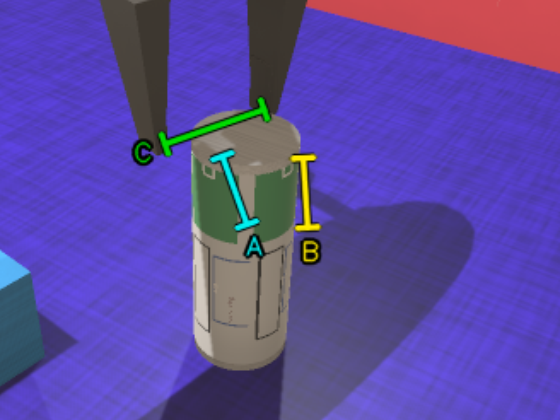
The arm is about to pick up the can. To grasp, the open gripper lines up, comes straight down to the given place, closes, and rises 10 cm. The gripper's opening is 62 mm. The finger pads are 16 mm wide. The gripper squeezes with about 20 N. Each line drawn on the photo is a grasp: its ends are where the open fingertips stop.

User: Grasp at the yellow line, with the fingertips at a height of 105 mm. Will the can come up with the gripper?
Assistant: No
